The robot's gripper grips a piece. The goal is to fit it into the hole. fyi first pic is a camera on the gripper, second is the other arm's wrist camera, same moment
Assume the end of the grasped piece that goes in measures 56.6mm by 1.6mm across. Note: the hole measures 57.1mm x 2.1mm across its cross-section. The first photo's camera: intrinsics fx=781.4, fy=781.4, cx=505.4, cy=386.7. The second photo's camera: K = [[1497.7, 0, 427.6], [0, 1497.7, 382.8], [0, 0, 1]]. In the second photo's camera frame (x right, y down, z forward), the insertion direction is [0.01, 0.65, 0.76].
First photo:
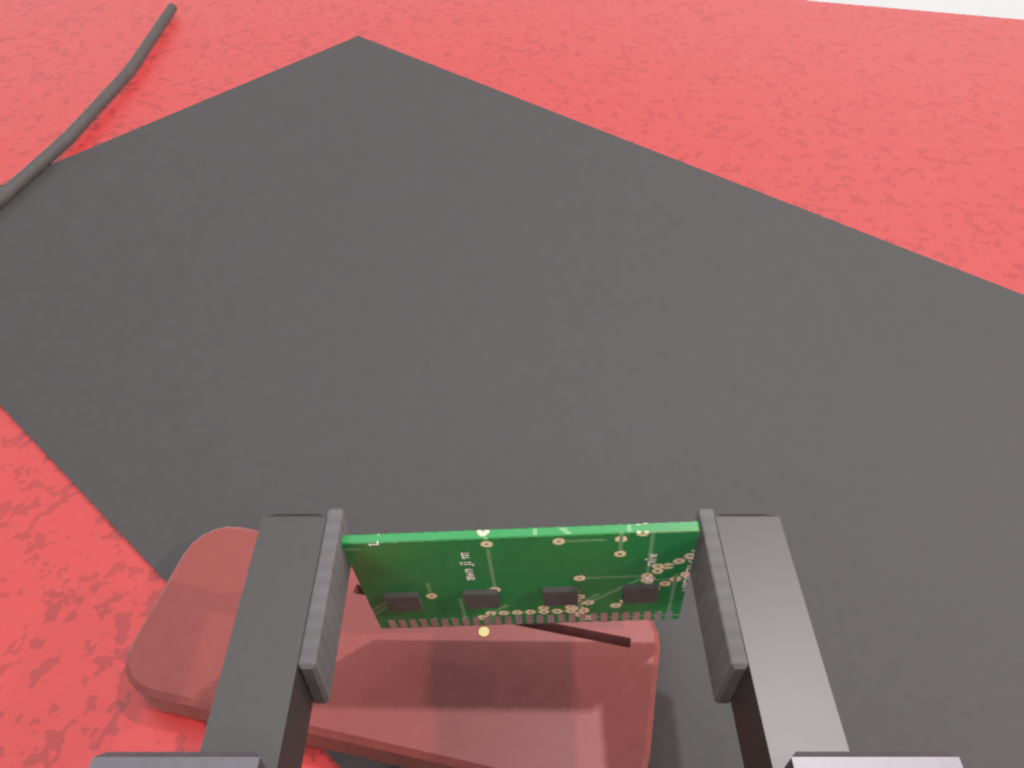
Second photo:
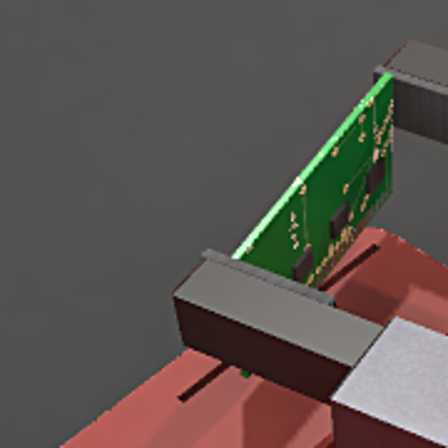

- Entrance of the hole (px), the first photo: [488, 614]
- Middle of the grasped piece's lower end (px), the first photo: [528, 620]
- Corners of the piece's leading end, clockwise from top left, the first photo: [386, 621], [673, 611], [674, 619], [385, 629]
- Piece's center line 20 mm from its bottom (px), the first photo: [522, 572]
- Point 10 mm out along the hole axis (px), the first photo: [486, 589]
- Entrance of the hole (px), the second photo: [283, 319]
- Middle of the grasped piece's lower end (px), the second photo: [320, 280]
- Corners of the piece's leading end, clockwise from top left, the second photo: [384, 192], [390, 195], [250, 376], [243, 373]
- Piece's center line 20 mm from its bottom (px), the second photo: [316, 213]
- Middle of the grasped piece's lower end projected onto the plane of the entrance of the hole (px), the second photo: [322, 302]
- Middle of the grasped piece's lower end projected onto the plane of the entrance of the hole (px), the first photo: [528, 636]

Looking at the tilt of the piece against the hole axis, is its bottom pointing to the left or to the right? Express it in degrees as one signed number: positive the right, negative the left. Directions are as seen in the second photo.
-1.2

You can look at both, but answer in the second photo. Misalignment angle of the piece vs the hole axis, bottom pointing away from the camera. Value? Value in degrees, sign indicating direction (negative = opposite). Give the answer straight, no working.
+5.0

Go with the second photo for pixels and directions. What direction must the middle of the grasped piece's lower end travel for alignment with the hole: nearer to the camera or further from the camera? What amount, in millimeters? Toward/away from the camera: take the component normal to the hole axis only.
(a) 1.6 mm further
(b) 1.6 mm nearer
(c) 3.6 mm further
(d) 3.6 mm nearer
d

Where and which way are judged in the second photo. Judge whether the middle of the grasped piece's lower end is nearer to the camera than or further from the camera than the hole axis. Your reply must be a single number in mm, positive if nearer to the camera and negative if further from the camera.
-3.6

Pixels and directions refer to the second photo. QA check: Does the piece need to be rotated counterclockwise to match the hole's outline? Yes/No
No

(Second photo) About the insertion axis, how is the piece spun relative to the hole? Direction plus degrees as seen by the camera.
CCW 12.5°

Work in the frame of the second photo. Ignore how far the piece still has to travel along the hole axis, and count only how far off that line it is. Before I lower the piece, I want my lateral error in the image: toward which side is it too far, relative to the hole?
The right.

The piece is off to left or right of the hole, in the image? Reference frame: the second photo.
Right

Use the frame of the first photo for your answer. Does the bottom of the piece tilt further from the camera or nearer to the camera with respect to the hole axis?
Further

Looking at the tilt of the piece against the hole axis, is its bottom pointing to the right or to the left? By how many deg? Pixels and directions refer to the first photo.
3.4° right

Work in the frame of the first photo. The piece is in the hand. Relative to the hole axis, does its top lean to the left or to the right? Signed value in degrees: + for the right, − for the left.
-3.4
